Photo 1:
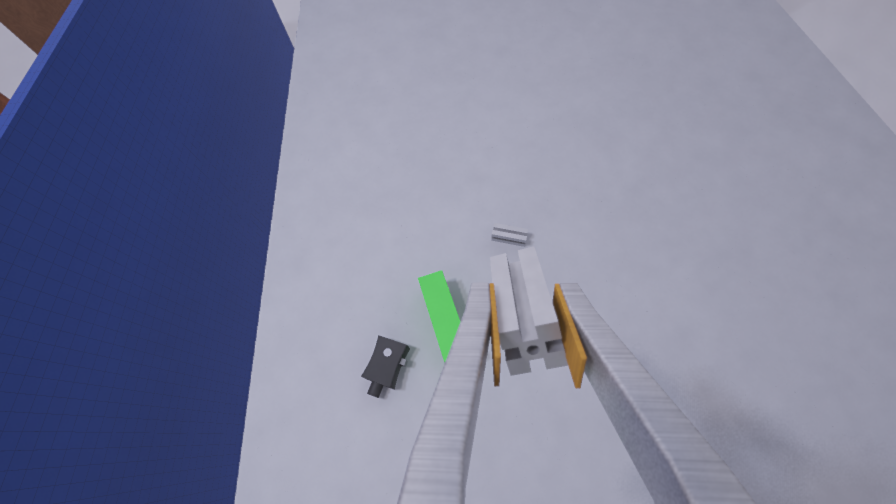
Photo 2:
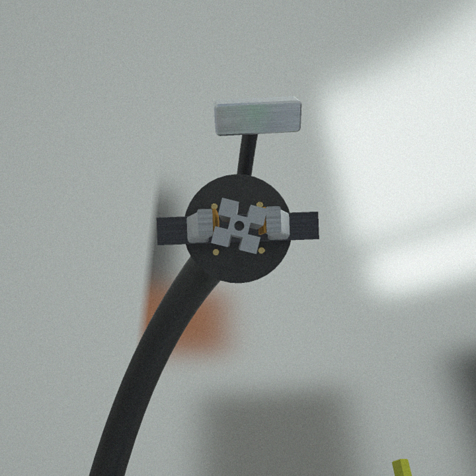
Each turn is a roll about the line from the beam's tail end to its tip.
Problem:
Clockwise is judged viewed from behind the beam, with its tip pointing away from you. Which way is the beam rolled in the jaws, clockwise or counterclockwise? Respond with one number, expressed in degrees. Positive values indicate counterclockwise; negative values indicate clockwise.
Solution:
+16
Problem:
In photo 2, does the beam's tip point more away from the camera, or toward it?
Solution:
Toward
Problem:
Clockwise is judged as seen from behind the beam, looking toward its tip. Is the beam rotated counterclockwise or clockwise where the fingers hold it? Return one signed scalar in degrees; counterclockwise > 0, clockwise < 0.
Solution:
+16
